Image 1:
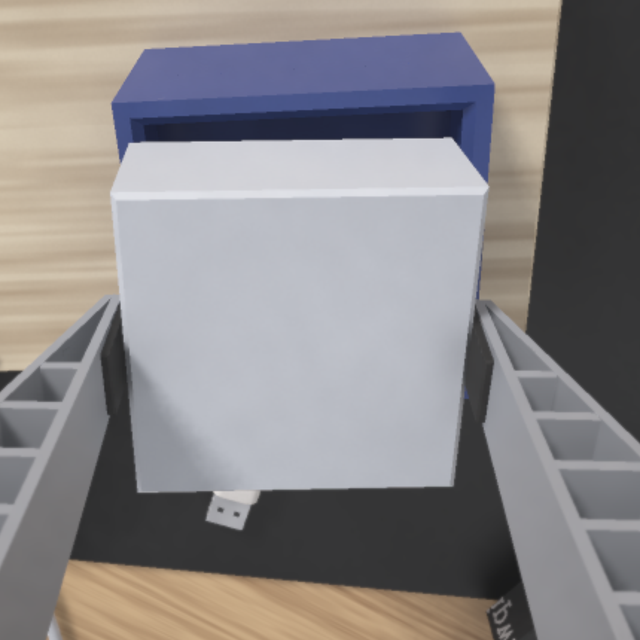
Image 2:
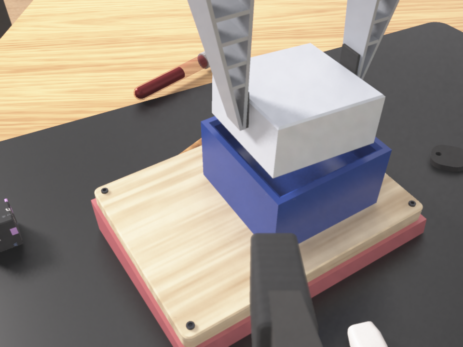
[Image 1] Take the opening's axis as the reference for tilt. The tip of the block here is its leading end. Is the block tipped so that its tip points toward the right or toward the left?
Its tip points toward the left.

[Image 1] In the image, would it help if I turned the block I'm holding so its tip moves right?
Yes

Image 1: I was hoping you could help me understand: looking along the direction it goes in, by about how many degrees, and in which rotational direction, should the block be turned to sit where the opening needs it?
3° counterclockwise

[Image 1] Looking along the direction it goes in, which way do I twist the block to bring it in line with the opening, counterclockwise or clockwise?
Twist it 3° counterclockwise.

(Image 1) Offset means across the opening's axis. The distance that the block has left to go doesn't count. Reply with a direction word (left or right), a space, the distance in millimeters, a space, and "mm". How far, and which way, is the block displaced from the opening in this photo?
left 3.4 mm

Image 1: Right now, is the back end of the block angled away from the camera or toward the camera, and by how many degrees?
Toward the camera, 3 degrees

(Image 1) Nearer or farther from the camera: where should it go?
nearer

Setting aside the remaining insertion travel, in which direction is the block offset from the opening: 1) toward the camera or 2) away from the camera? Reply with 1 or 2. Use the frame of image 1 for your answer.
2
